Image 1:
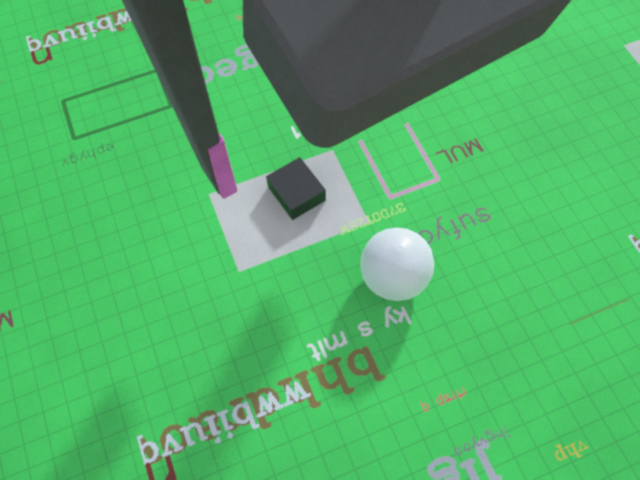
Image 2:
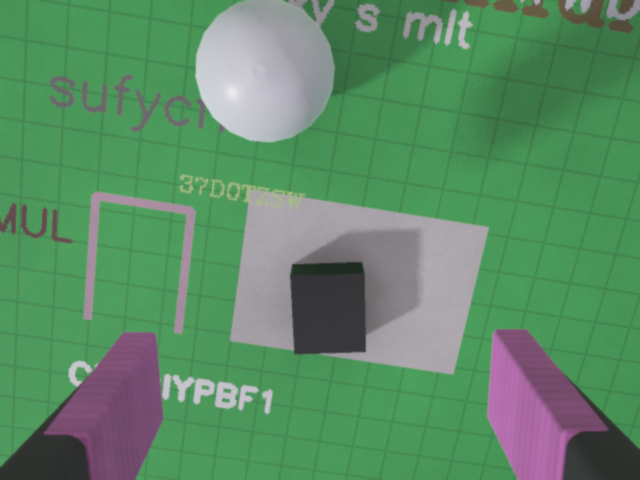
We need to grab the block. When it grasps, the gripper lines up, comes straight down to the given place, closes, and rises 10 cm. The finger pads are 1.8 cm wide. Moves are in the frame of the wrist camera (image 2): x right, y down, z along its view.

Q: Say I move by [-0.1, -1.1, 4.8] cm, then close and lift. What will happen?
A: It's held firmly, and lifts cleanly.
